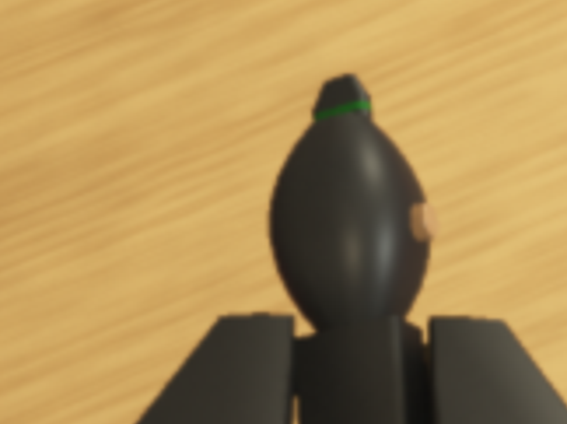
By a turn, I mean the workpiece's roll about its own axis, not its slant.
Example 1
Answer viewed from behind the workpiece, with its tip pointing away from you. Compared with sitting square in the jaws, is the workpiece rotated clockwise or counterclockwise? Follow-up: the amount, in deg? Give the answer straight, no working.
counterclockwise, 29°
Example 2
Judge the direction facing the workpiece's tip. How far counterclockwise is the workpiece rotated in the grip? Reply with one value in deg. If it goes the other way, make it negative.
-29
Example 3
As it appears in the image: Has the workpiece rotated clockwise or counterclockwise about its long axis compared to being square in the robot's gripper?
counterclockwise
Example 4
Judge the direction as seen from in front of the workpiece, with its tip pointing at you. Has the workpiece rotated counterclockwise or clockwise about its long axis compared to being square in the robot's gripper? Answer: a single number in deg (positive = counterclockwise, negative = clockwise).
-29
